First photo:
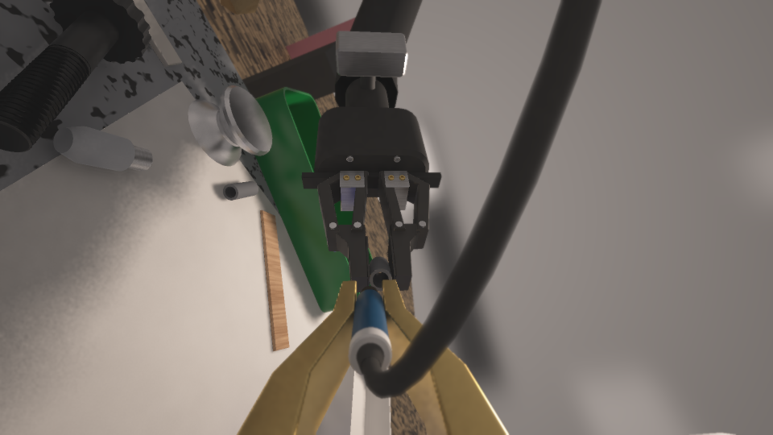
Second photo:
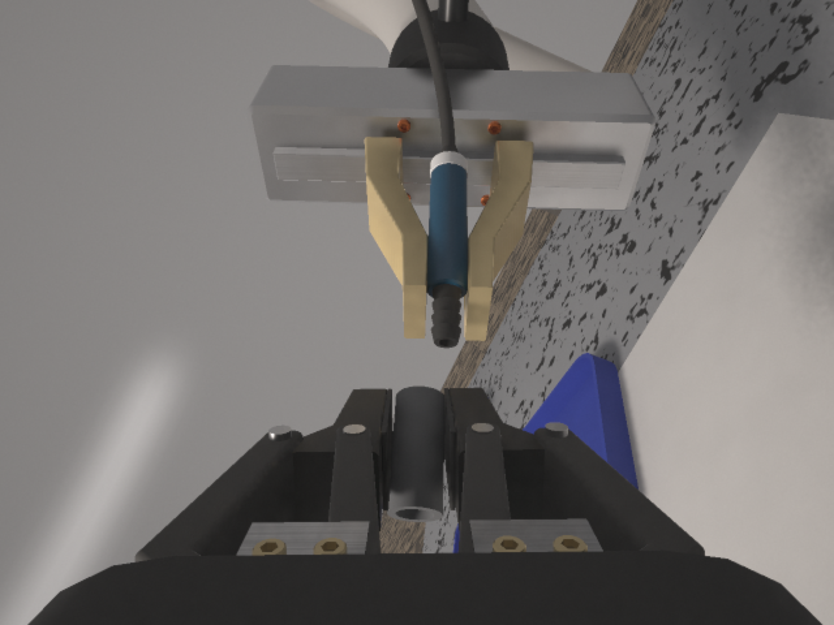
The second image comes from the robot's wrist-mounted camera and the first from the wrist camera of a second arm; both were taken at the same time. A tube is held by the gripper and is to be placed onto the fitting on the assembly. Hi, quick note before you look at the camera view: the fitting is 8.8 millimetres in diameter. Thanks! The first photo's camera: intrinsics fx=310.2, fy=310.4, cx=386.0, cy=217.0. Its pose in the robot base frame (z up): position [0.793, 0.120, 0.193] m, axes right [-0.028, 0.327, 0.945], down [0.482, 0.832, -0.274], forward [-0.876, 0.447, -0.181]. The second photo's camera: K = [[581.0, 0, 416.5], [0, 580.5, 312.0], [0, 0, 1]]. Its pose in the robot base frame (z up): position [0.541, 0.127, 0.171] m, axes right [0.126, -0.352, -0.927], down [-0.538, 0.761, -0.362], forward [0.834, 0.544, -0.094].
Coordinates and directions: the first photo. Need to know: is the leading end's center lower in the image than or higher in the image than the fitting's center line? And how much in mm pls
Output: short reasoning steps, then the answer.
Leading end at (380, 279), fitting at (369, 292)
Gap along the axis ≈ 17.4 mm
Pushed straight on, it lands at (382, 287)
Its miss has a component of 4.5 px toward the top of the picture
Scale that way ≈ 1.95 px/mm
Offset = 4.5 / 1.95 = 2.3 mm
Final answer: Higher, 2.3 mm
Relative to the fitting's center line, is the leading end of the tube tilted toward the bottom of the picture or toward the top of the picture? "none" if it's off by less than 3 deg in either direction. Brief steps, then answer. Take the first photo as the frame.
Leading end at (380, 279)
30 mm back along its center line: (379, 266)
If it were straight, that would be at (378, 269)
The difference has a component of 3.3 px toward the top of the picture
At about 1.51 px/mm, that's 3.3 / 1.51 = 2.2 mm
Its tail end leans asin(2.2 / 30) = 4° that way, so its leading end points toward the bottom of the picture
Final answer: Down
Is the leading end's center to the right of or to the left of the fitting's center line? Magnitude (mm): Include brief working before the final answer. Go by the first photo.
Leading end at (380, 279), fitting at (369, 292)
Gap along the axis ≈ 17.4 mm
Pushed straight on, it lands at (382, 287)
Its miss has a component of 12.7 px right
Scale that way ≈ 1.97 px/mm
Offset = 12.7 / 1.97 = 6.4 mm
Final answer: Right, 6.4 mm
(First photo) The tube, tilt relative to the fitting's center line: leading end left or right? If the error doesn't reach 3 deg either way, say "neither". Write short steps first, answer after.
Leading end at (380, 279)
30 mm back along its center line: (379, 266)
If it were straight, that would be at (378, 269)
The difference has a component of 0.3 px right
At about 1.51 px/mm, that's 0.3 / 1.51 = 0.2 mm
Its tail end leans asin(0.2 / 30) = 0° that way
Final answer: neither
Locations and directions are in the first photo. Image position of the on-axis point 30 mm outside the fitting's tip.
(369, 279)
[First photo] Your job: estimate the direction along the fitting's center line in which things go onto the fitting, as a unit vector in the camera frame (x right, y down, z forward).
[0.06, 0.03, -1.00]
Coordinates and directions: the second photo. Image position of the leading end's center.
(420, 396)
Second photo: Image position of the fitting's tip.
(446, 342)
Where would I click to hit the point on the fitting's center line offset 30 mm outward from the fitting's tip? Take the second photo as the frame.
(444, 447)
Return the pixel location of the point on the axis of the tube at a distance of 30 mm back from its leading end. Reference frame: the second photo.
(414, 512)
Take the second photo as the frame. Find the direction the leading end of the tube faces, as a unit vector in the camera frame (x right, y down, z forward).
[0.05, -0.83, 0.56]
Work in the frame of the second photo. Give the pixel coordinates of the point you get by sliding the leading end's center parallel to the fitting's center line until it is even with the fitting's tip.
(423, 338)
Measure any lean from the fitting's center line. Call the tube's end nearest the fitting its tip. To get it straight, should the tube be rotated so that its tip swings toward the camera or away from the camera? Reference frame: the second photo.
Toward the camera
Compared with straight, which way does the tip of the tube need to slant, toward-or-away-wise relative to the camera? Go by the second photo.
Toward the camera
